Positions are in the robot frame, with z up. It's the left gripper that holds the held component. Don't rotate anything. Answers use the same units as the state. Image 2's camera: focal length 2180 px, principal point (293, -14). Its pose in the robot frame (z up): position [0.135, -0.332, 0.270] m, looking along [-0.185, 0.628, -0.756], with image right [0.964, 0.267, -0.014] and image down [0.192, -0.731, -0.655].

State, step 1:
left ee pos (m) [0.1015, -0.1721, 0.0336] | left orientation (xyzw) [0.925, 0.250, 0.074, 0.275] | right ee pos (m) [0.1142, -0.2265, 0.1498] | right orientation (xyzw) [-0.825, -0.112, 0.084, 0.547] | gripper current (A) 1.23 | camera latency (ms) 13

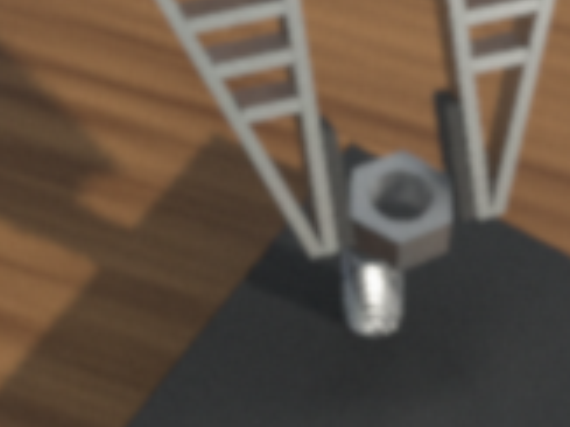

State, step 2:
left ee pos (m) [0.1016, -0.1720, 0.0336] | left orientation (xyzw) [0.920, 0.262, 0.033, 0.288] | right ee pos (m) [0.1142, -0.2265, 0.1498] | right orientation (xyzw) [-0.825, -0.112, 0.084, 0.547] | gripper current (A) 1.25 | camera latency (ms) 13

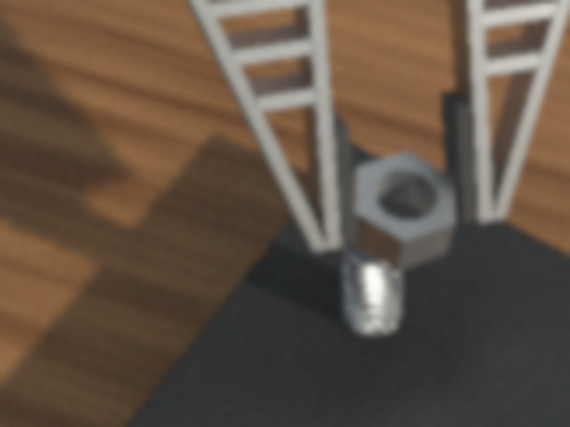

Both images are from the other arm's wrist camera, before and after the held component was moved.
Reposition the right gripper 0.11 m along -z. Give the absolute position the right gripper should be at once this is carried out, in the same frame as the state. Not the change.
[0.1142, -0.2265, 0.0398]
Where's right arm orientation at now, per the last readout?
[-0.825, -0.112, 0.084, 0.547]
